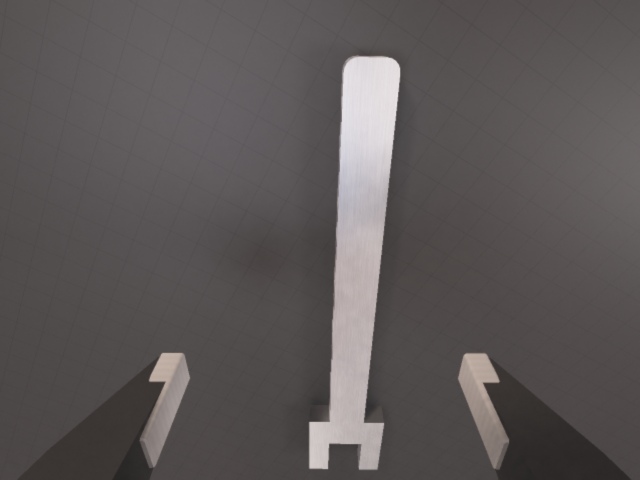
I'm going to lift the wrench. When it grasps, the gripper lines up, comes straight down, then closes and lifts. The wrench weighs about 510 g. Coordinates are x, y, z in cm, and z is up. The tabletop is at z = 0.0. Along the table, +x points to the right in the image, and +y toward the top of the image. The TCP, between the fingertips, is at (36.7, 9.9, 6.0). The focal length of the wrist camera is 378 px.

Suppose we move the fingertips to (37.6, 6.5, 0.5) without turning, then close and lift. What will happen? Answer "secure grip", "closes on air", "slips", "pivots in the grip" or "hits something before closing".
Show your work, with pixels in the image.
Open fingertips: (247, 334) and (432, 334)
Their height above the table: 0.5 cm
Way in: clear.
The fingers overlap it by 0.7 cm from their tips.
Width at the pads: 1.9 cm
Once gripped, the pads press on it head-on.
Weight: about 510 g
Center of mass: (351, 334), 0.2 cm horizontally from the middle of where it's gripped
The pads can hold that.
Answer: secure grip

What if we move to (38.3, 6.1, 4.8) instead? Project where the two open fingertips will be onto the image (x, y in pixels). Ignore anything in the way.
(248, 409) and (474, 410)

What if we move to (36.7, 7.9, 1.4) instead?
(223, 324) and (423, 324)
